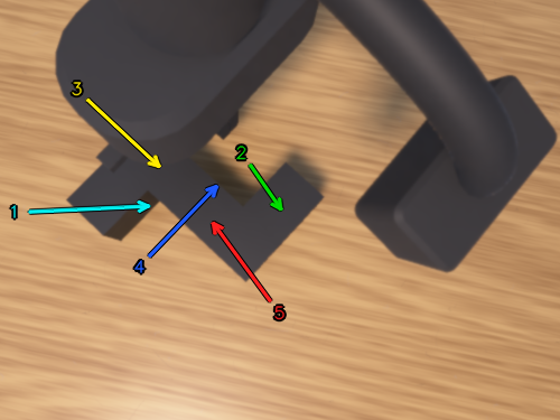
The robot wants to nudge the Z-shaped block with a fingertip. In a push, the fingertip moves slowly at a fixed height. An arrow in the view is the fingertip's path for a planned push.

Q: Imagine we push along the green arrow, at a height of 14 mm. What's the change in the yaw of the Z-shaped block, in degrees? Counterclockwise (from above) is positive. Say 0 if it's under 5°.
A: -15
